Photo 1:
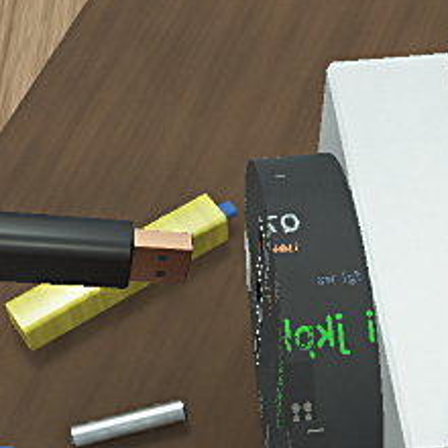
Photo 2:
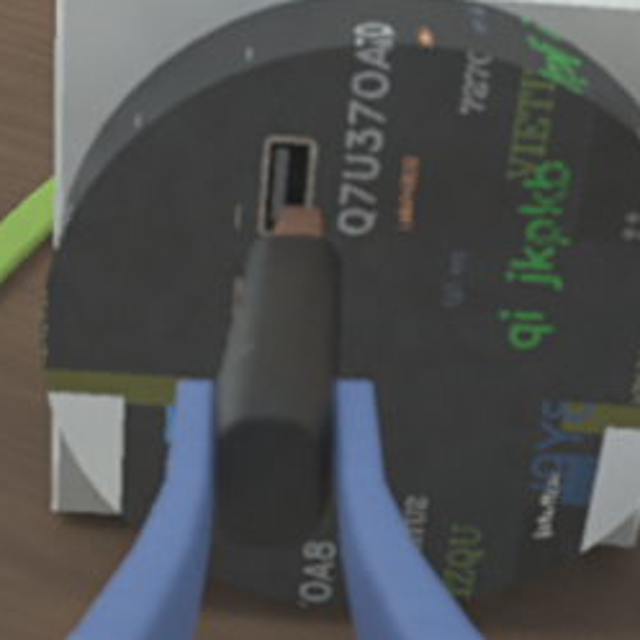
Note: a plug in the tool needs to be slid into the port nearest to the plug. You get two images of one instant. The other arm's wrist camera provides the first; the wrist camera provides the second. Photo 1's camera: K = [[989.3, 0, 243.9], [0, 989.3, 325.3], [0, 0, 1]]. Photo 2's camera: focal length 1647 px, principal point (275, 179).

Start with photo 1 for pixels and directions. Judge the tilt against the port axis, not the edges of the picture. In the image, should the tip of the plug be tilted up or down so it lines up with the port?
up
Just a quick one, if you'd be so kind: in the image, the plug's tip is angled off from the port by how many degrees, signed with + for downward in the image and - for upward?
+9°
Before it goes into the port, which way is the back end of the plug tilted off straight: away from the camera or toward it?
The back end is tilted 7° toward the camera.
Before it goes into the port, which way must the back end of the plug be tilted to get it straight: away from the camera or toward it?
The back end must be tilted 7° away from the camera.
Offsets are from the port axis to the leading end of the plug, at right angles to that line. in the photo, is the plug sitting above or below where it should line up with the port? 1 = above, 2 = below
2
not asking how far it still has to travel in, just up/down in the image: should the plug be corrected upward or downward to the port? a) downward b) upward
b
